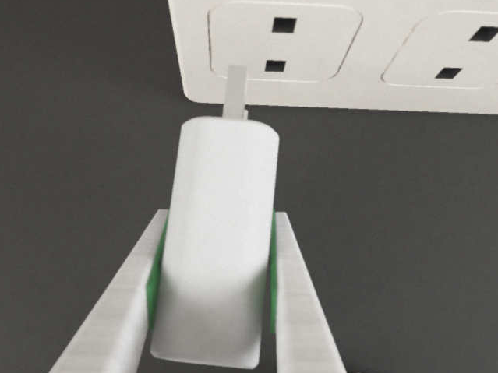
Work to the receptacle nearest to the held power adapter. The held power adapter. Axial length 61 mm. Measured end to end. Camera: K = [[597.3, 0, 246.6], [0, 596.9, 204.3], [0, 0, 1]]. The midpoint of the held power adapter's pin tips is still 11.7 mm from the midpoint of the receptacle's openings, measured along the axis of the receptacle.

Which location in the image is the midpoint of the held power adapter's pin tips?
(239, 93)
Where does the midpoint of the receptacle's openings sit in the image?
(279, 47)
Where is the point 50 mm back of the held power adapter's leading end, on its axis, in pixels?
(215, 308)
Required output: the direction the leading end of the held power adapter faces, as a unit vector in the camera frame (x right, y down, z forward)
[0.10, -0.96, 0.27]
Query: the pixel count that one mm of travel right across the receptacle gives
4.2
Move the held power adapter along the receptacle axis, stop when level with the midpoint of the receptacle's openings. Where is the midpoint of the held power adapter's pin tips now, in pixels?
(240, 47)
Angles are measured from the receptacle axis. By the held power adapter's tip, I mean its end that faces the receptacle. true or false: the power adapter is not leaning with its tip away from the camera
false
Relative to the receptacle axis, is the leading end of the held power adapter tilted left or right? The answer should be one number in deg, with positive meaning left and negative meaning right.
-4.2
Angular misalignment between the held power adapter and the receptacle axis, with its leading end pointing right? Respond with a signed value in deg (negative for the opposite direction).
4.2
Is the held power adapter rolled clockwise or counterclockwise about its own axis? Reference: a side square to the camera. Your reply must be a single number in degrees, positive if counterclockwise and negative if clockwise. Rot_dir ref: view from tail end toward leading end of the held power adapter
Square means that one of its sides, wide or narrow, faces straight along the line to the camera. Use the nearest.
3.9
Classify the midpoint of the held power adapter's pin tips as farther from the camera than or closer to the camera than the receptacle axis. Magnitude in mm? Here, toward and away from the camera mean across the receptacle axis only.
Farther, 0.3 mm
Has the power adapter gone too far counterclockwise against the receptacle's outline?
Yes
